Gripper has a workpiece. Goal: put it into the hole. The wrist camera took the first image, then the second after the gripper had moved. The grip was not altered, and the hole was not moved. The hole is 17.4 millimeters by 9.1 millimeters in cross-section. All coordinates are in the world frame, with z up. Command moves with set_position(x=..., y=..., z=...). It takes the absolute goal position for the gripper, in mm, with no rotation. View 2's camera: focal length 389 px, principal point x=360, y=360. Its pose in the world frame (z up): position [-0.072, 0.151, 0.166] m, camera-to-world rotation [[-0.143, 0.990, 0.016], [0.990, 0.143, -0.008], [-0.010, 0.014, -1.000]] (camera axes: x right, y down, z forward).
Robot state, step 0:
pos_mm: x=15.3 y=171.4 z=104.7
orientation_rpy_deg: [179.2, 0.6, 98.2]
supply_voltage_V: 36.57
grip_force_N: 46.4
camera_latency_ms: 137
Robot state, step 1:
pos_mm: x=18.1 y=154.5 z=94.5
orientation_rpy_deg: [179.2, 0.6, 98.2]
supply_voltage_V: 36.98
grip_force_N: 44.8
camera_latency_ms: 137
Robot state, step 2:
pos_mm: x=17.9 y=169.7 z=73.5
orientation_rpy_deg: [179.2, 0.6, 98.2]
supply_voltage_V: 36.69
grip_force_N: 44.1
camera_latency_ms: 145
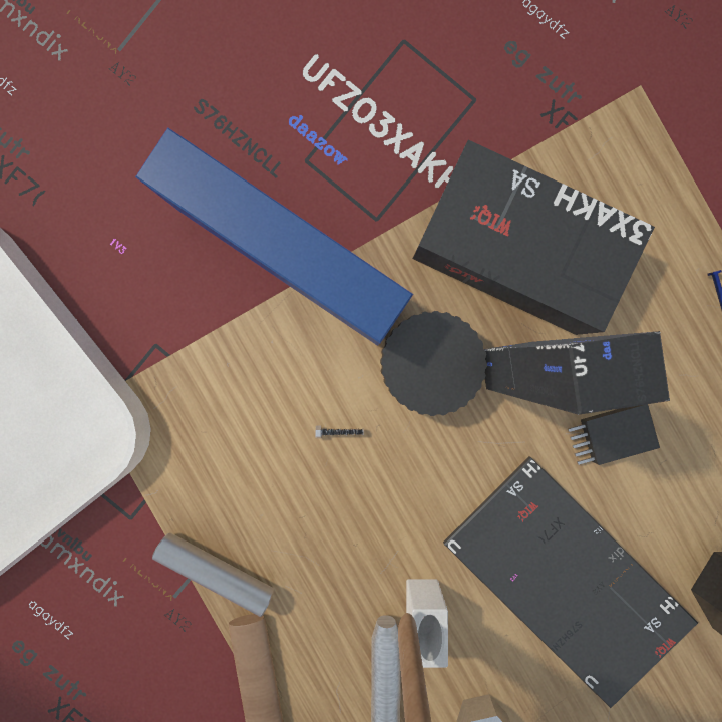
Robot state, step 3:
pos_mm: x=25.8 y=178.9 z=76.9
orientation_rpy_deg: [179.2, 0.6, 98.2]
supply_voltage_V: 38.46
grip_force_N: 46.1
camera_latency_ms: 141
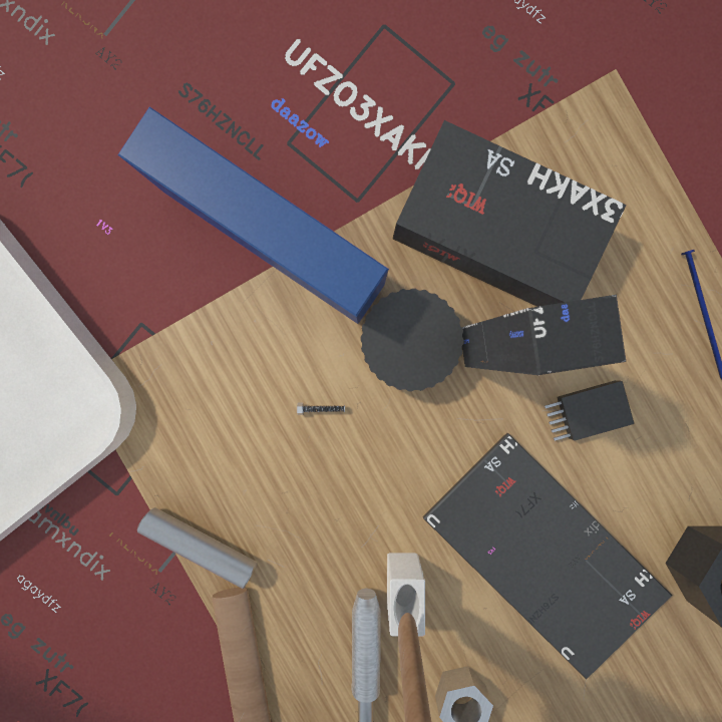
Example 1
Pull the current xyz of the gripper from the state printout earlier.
x=25.8 y=178.9 z=76.9

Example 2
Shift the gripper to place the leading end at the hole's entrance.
set_position(x=22.4, y=179.4, z=68.5)
